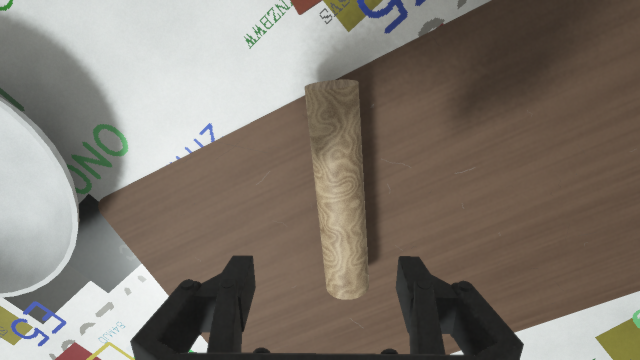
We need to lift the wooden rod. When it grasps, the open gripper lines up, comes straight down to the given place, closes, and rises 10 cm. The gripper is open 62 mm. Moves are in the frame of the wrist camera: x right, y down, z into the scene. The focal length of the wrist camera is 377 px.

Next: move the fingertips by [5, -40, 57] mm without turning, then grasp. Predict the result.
It's held firmly, and lifts cleanly.

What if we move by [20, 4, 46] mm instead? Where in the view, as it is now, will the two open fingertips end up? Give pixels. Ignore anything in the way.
[303, 258] and [415, 259]

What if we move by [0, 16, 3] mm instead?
[255, 306] and [395, 306]

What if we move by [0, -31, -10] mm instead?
[250, 203] and [402, 203]
